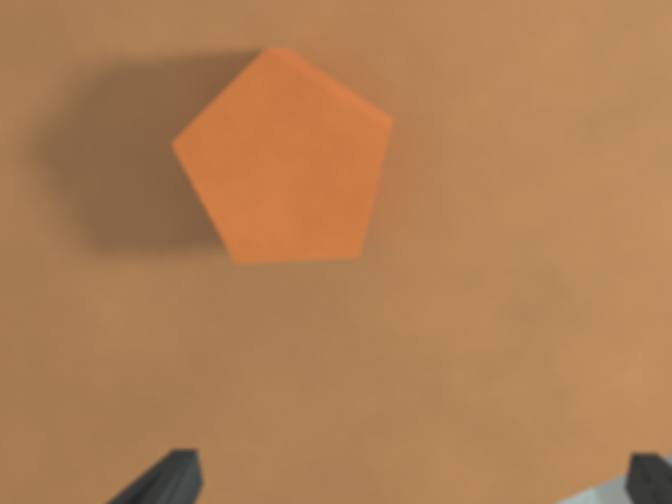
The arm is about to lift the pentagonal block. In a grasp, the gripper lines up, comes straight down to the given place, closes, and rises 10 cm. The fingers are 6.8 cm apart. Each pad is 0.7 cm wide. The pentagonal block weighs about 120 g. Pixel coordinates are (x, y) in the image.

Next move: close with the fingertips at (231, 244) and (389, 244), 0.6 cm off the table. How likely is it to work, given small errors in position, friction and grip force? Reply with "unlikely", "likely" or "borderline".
borderline
